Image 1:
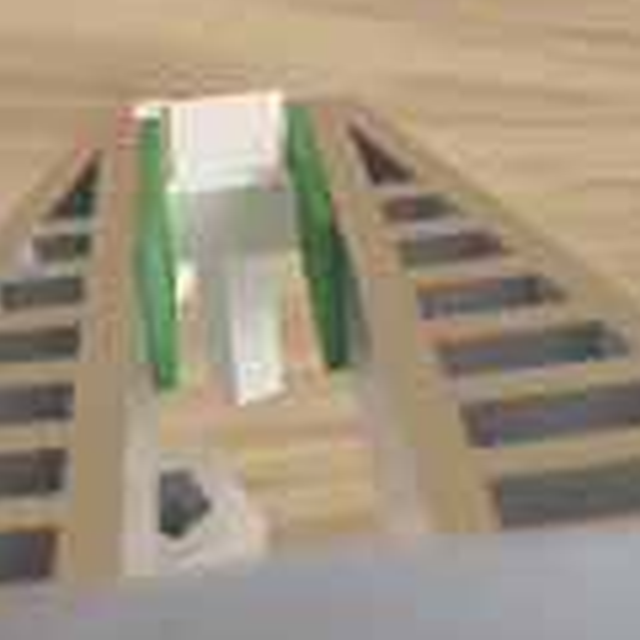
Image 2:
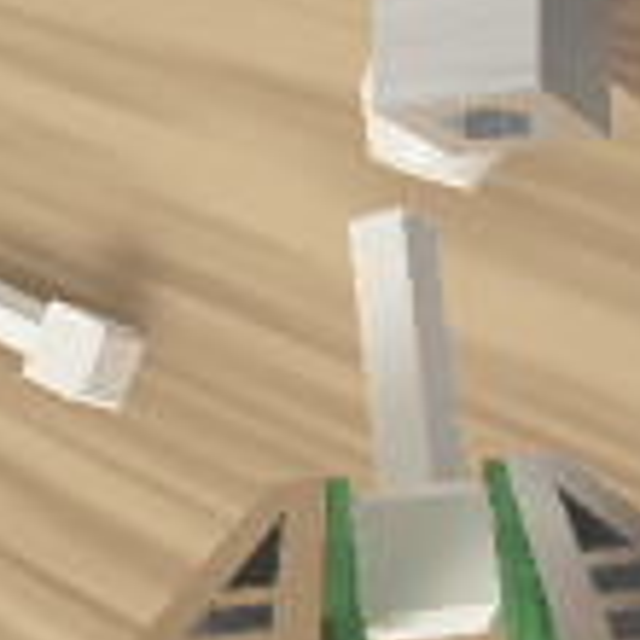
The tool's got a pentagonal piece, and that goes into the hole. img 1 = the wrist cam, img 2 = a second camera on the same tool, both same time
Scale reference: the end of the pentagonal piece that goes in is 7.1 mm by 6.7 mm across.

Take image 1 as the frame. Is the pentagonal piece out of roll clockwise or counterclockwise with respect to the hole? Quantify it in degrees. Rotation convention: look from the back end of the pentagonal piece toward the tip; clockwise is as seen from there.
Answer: Clockwise, 27 deg
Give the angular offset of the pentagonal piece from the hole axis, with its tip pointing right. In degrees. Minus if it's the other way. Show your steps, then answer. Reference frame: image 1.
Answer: Tip at (248, 377)
30 mm back along its center line: (226, 159)
If it were straight, that would be at (271, 141)
The difference has a component of 43.7 px left
At about 12.02 px/mm, that's 43.7 / 12.02 = 3.6 mm
Its back end leans asin(3.6 / 30) = 7° that way, so its tip points right
Answer: 7
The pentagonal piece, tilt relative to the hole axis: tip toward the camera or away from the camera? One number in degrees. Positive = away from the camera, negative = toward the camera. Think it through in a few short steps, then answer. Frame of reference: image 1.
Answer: Tip at (248, 377)
30 mm back along its center line: (226, 159)
If it were straight, that would be at (271, 141)
The difference has a component of 18.5 px toward the camera
At about 7.93 px/mm, that's 18.5 / 7.93 = 2.3 mm
Its back end leans asin(2.3 / 30) = 4° that way, so its tip points away from the camera
Answer: 4
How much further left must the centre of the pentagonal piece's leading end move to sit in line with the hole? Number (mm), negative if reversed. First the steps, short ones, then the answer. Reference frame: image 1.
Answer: Tip at (248, 377), hole at (167, 502)
Gap along the axis ≈ 4.7 mm
Pushed straight in, it lands at (245, 409)
Its miss has a component of 69.6 px right
Scale that way ≈ 10.52 px/mm
Offset = 69.6 / 10.52 = 6.6 mm
Answer: 6.6
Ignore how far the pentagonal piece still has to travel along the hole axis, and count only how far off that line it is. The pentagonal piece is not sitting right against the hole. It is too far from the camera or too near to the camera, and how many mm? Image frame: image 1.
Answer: Too far from the camera, by 12.1 mm.
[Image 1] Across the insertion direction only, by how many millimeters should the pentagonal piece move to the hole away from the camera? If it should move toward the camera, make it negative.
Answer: -12.1 mm
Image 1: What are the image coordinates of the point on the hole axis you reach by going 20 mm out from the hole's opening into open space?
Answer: (175, 360)
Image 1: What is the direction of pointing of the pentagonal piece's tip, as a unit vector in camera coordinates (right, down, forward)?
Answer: [0.11, 0.71, 0.70]
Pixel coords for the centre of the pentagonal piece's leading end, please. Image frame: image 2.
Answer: (386, 220)
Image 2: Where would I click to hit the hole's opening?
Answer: (492, 124)
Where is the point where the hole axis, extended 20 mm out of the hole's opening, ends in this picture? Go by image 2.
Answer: (490, 386)
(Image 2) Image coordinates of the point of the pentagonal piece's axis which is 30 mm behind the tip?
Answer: (428, 591)
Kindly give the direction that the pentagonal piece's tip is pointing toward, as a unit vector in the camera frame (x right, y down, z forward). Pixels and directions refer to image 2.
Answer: [-0.10, -0.98, 0.18]
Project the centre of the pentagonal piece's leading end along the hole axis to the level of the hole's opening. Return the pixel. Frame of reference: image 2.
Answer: (388, 164)
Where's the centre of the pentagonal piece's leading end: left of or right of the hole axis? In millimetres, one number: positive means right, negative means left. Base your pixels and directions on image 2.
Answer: -8.1
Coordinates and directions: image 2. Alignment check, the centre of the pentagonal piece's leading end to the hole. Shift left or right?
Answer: Right
